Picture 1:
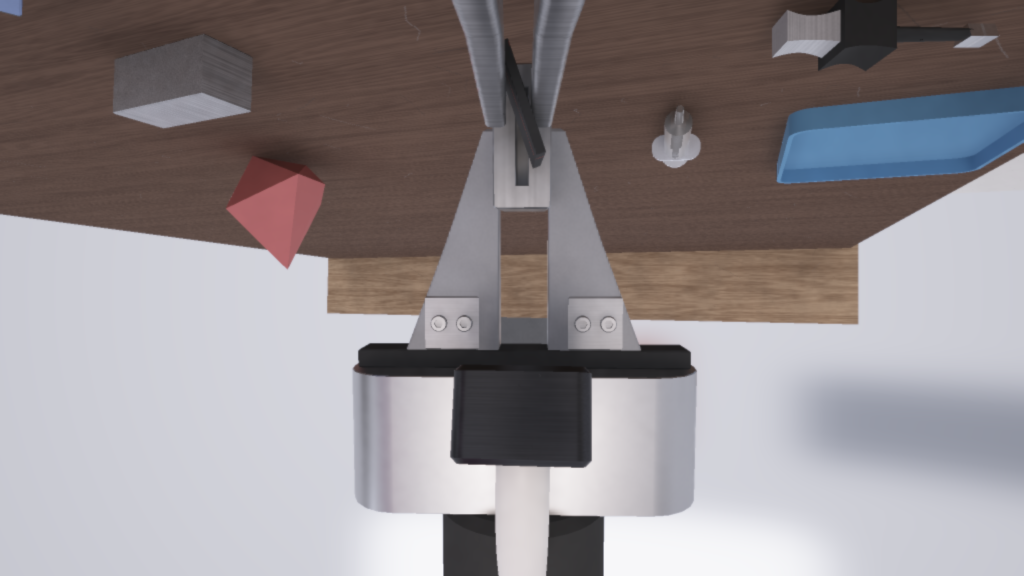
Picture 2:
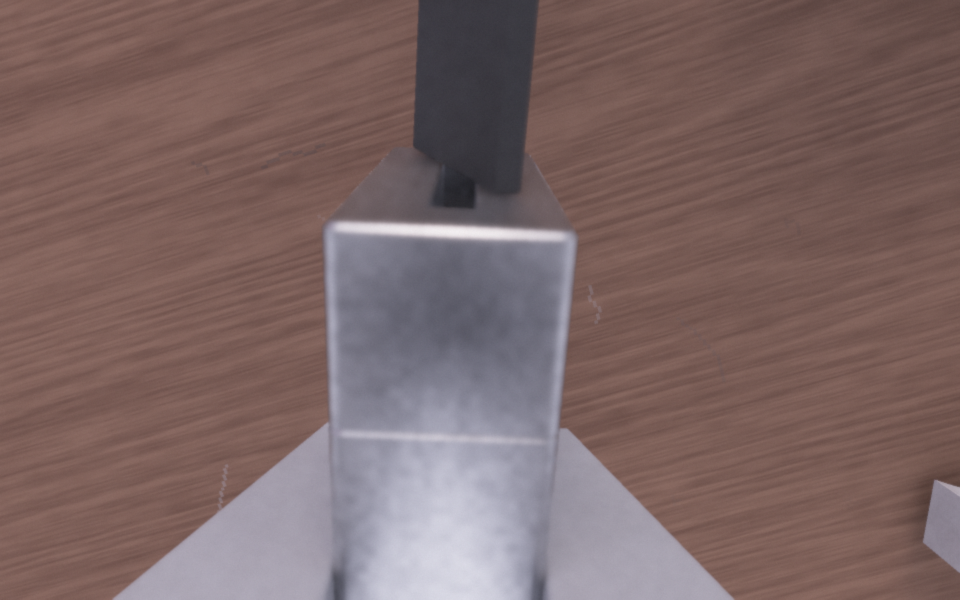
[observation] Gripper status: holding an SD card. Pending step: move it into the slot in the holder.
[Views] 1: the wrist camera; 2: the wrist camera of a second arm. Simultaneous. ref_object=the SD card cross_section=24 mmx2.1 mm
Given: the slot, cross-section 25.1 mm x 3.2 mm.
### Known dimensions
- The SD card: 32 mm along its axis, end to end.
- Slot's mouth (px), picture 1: (522, 136)
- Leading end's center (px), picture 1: (521, 123)
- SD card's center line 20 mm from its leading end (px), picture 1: (522, 108)
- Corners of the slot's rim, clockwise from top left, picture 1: (515, 87), (528, 87), (528, 185), (515, 185)
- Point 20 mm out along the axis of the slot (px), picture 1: (520, 123)
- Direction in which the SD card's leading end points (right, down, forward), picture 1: [0.00, -0.12, 0.99]
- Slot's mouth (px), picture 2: (457, 176)
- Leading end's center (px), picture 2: (457, 167)
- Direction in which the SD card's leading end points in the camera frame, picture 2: [-0.07, 0.94, 0.34]
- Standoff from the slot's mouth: 0 mm
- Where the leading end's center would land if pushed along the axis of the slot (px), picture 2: (457, 170)
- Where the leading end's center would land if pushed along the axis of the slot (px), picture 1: (521, 123)
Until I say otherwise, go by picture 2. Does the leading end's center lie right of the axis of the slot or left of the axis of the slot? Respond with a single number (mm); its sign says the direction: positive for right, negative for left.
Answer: 0
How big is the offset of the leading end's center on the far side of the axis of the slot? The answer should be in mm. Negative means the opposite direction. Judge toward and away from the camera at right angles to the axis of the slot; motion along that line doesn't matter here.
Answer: 3
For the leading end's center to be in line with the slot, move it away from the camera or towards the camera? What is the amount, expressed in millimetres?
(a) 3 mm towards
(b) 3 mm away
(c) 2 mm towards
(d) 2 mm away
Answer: a
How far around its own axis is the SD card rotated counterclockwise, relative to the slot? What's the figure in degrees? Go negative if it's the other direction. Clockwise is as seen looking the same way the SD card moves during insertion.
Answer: 19
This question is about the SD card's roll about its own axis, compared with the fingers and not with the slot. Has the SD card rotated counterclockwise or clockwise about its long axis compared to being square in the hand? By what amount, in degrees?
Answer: 19 degrees counterclockwise
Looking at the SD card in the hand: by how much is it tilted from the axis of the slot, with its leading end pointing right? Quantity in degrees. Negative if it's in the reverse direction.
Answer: -2
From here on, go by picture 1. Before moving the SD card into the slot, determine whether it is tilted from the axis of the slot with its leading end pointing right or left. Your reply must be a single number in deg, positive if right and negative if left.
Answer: -2
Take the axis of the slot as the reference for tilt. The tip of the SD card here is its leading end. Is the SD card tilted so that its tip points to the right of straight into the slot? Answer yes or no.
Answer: no
